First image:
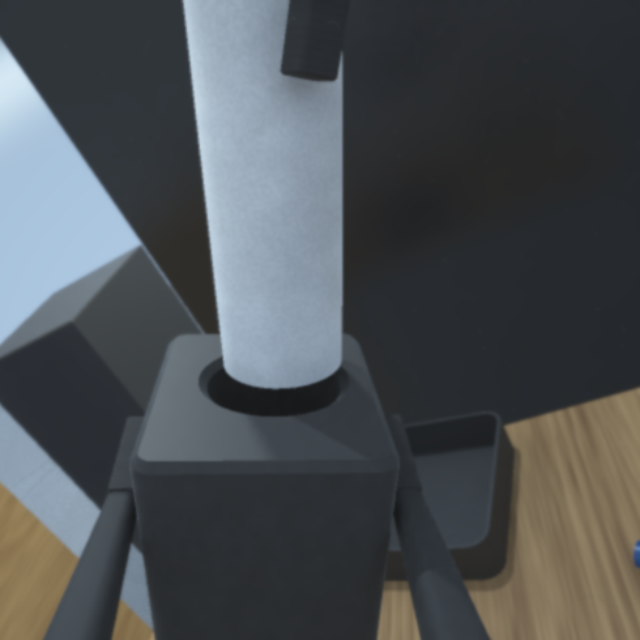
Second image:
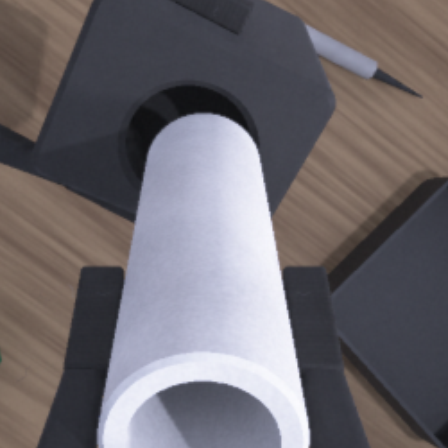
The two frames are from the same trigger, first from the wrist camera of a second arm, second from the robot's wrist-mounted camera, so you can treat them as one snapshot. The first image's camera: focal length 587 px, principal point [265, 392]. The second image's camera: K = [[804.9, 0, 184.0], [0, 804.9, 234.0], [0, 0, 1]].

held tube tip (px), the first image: [282, 359]
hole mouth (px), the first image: [273, 378]
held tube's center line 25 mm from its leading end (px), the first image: [277, 261]
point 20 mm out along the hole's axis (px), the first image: [273, 299]
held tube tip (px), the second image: [203, 168]
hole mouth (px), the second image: [188, 148]
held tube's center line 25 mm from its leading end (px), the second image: [203, 207]
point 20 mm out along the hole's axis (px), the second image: [186, 182]
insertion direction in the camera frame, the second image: [0.02, -0.49, 0.87]
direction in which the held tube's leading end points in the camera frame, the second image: [0.02, -0.43, 0.90]
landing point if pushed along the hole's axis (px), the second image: [203, 164]
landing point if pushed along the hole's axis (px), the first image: [282, 368]
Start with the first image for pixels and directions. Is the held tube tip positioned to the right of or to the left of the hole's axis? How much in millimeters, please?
right, 2.2 mm
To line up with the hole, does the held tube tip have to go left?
yes
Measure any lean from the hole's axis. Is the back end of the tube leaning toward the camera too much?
Yes
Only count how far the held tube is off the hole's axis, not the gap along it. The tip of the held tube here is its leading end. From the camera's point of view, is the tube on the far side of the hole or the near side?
The far side
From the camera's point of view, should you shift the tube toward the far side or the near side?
The near side
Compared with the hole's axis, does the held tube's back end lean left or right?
left
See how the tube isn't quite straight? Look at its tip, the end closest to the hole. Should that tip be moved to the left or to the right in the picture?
Left
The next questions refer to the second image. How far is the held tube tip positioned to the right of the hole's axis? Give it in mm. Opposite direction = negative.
4.0
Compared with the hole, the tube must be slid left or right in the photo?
Left
